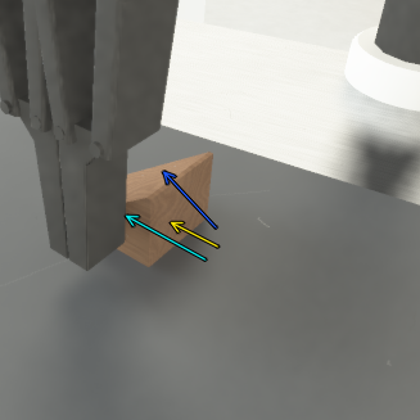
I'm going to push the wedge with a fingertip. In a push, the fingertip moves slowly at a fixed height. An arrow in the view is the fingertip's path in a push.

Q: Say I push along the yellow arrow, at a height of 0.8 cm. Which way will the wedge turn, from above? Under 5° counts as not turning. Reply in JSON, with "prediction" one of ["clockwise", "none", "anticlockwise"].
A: {"prediction": "none"}
